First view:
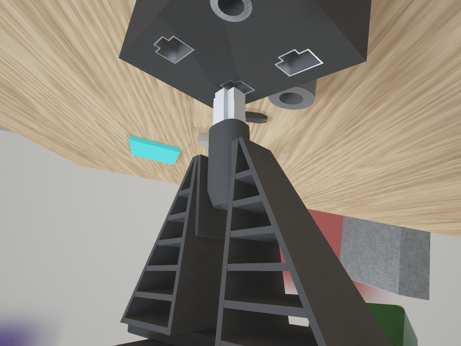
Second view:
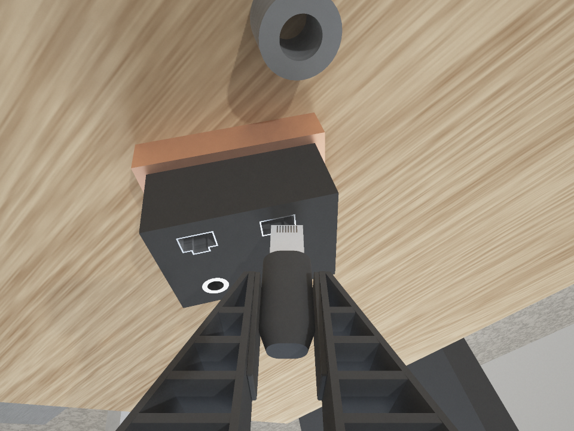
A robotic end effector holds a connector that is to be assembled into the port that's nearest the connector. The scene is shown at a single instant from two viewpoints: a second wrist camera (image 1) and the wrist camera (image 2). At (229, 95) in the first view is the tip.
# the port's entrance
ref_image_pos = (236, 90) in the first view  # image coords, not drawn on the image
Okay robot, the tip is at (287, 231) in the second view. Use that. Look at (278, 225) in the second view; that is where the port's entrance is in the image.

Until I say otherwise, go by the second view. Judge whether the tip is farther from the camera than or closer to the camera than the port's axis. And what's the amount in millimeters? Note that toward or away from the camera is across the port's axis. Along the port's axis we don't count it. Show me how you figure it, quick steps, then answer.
The second view: tip at (287, 231), port at (278, 225)
The first view: tip at (229, 95), port at (236, 90)
Let g be the gap along the axis, d the offset away from the second view's camera, and s the offset to the right in the second view
s ≈ 2.6 mm
In the second view it looks 2.8 mm out along the axis: 0.74 g + 0.67 d - 0.01 s = 2.8
In the first view it looks 2.9 mm out along the axis: 0.87 g - 0.25 d + 0.42 s = 2.9
Solving: g = 2.5 mm, d = 1.5 mm
Answer: 1.5 mm farther
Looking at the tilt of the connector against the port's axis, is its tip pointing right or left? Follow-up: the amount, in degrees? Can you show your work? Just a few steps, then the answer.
Tip at (287, 231)
30 mm back along its center line: (287, 300)
If it were straight, that would be at (306, 300)
The difference has a component of 18.7 px left
At about 3.21 px/mm, that's 18.7 / 3.21 = 5.8 mm
Its back end leans asin(5.8 / 30) = 11° that way, so its tip points right
Answer: 11° right
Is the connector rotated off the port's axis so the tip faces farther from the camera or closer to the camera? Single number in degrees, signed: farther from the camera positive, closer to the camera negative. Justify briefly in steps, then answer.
Tip at (287, 231)
30 mm back along its center line: (287, 300)
If it were straight, that would be at (306, 300)
The difference has a component of 3.9 px closer to the camera
At about 1.64 px/mm, that's 3.9 / 1.64 = 2.4 mm
Its back end leans asin(2.4 / 30) = 5° that way, so its tip points farther from the camera
Answer: 5
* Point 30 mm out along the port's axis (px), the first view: (223, 159)
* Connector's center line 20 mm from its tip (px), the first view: (229, 139)
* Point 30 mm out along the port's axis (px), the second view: (296, 293)
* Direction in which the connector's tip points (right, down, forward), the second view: [0.00, -0.68, 0.73]
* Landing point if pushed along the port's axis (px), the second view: (285, 226)
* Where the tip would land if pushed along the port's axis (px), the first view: (230, 90)
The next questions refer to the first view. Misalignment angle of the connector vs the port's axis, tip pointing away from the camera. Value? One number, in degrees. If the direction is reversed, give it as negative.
7
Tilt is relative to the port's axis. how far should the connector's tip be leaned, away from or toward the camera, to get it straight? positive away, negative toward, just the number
-7°
